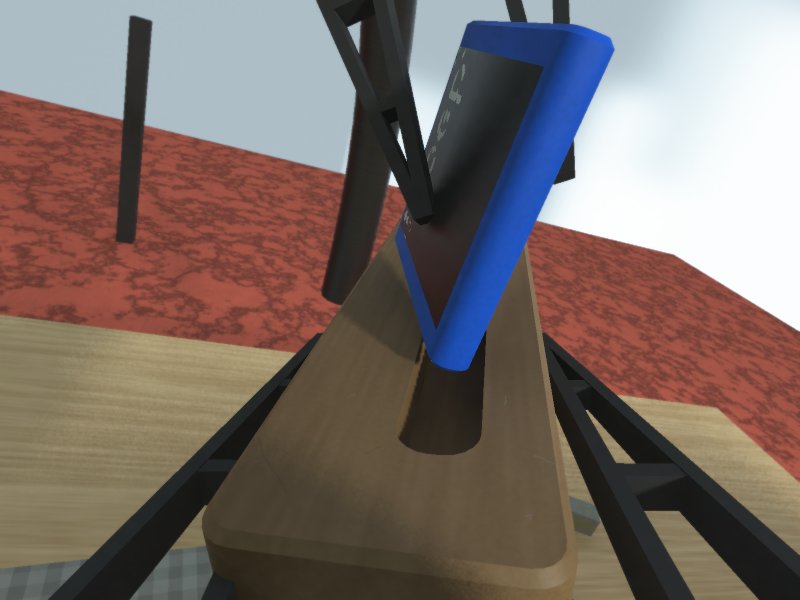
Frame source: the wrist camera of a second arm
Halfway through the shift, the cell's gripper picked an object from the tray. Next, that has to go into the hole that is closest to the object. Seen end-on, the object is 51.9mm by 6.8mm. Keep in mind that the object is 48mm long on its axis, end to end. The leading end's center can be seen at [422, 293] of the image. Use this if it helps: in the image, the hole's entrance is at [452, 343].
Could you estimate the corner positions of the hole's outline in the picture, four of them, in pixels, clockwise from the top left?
[437, 281], [488, 284], [480, 458], [389, 449]

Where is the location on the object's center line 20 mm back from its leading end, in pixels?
[459, 196]

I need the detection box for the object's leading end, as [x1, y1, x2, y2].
[398, 242, 459, 369]

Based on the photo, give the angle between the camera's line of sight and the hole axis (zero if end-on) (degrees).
61.4°

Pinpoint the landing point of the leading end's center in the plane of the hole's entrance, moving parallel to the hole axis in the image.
[423, 307]

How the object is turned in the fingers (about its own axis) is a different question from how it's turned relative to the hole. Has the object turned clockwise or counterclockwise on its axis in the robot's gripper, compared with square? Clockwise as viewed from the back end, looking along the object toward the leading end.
Counterclockwise

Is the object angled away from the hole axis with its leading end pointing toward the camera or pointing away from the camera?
Away

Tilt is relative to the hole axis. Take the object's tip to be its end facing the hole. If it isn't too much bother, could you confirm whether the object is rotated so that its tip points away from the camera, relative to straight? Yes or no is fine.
Yes

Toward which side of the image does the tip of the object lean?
Left

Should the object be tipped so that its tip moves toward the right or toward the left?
Its tip should move toward the right.

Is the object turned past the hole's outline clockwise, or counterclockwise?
counterclockwise

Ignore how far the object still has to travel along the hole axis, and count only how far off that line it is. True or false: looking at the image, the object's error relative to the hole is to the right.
False

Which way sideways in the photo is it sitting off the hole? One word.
left

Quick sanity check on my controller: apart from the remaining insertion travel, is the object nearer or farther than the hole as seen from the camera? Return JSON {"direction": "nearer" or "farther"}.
{"direction": "farther"}
